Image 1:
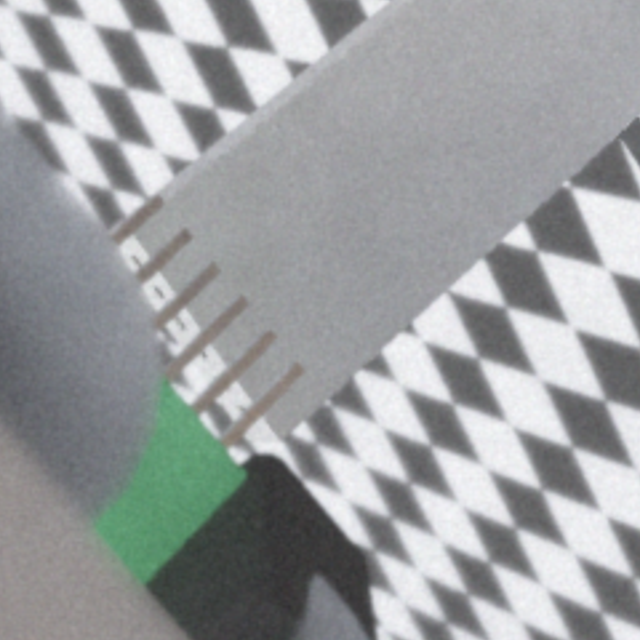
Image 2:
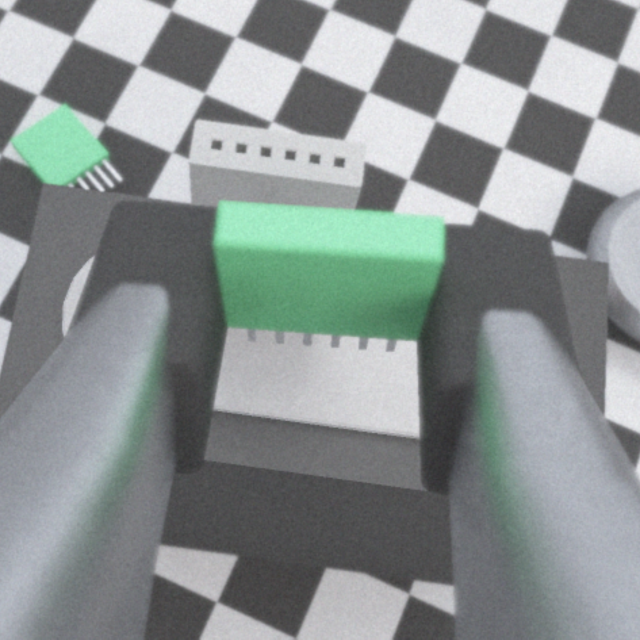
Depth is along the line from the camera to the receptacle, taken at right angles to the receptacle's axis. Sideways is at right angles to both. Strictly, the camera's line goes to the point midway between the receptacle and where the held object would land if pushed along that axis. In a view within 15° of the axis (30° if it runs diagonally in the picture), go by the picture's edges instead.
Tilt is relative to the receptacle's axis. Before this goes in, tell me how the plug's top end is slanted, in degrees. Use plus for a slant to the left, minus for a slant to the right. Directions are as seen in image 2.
+4°

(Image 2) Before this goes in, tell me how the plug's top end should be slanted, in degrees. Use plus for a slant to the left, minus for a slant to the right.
-4°

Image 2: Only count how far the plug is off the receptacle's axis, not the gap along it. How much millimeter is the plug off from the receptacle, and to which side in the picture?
7.4 mm to the right

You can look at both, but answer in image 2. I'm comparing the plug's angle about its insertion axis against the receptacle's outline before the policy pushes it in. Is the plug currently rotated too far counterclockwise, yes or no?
Yes.

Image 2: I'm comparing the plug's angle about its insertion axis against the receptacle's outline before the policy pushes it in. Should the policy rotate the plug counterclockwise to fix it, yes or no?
No.

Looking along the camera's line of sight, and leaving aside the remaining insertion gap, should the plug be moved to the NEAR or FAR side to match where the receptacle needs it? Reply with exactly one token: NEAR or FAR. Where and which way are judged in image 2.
FAR

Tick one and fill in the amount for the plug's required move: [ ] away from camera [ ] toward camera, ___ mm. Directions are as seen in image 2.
Away from camera, 20.7 mm

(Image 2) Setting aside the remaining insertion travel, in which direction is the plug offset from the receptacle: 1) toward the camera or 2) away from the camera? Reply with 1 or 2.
1
